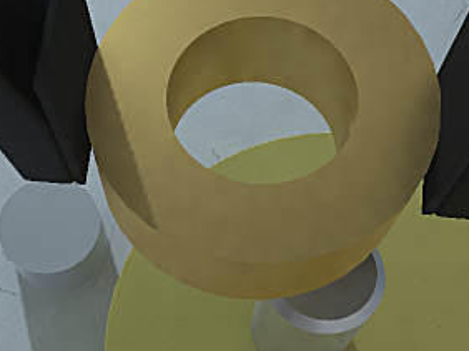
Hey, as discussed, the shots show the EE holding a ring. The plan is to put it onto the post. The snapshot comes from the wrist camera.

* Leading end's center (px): (252, 154)
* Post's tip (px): (325, 271)
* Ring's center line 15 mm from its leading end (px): (260, 104)
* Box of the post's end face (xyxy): [274, 224, 377, 320]
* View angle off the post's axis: 22°
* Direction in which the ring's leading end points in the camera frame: [0.03, 0.27, 0.96]
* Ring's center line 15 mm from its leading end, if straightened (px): (259, 105)
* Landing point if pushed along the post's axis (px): (247, 192)
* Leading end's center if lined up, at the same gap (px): (340, 241)

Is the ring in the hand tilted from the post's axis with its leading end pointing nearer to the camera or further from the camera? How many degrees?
Nearer, 1°

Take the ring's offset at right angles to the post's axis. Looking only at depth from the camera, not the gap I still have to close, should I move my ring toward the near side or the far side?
Toward the near side.

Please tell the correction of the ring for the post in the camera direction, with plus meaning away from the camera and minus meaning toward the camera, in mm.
-12 mm

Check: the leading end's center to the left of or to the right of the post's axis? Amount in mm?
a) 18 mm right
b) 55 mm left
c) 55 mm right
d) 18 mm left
d

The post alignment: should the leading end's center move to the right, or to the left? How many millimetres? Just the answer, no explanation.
Right, 18 mm
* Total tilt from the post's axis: 1°
